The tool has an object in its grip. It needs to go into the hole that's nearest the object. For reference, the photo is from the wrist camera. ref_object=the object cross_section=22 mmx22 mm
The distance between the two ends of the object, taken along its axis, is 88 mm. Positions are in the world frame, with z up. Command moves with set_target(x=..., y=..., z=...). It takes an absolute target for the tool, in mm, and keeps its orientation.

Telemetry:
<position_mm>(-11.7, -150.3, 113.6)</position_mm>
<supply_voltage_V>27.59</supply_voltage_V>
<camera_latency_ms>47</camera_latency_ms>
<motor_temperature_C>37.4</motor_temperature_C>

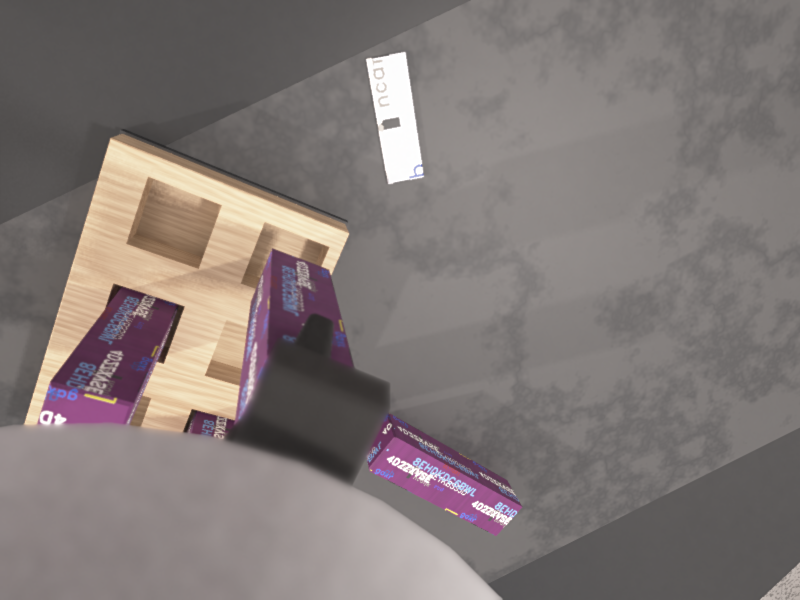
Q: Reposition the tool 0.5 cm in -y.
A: set_target(x=-11.7, y=-155.3, z=113.6)
